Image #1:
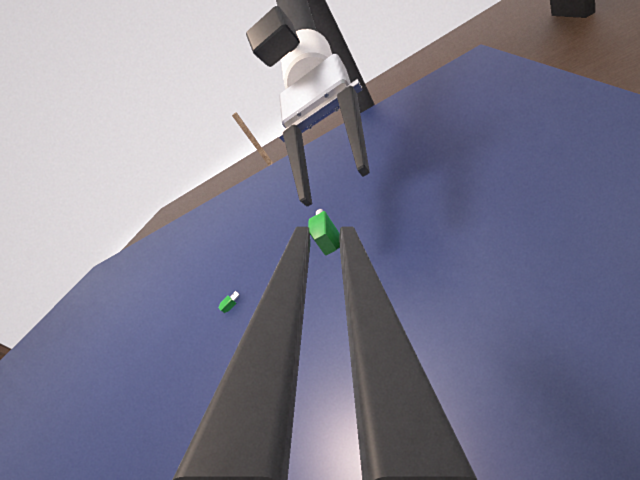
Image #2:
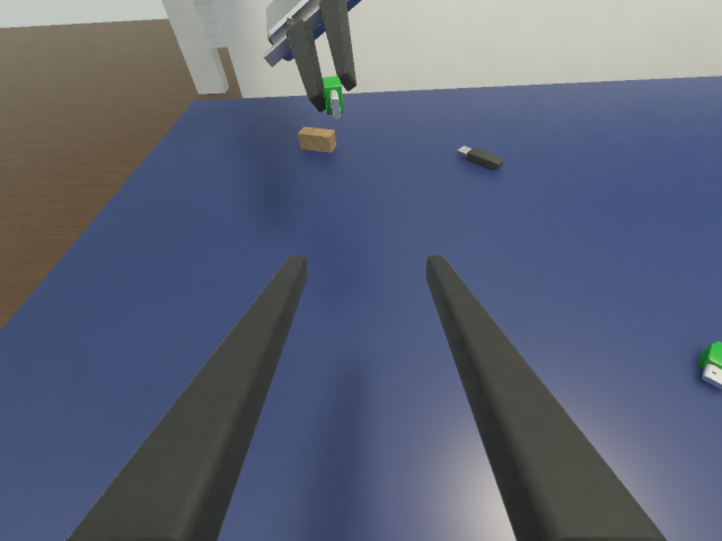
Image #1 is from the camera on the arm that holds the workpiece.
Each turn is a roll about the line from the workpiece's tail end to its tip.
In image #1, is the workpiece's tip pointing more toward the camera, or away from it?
away
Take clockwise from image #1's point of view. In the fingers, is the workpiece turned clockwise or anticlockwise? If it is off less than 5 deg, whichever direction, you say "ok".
anticlockwise
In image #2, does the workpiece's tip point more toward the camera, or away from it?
toward
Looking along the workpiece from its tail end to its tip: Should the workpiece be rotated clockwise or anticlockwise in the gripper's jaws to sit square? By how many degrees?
30.9 deg clockwise
